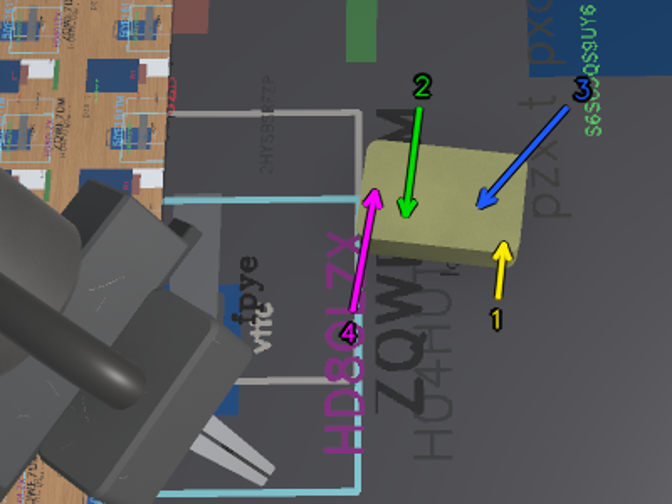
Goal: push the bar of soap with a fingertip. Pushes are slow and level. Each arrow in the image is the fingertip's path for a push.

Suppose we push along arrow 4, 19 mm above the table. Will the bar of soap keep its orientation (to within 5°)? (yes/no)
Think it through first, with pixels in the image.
The push goes from [352, 309] to [375, 192].
In the image, it goes mostly up.
The center of mass is at [442, 204]. Projected to the push's height, it's at [442, 199].
The push's line passes left of the center of mass.
Pushing up, left of the center of mass, turns it clockwise.
Answer: no
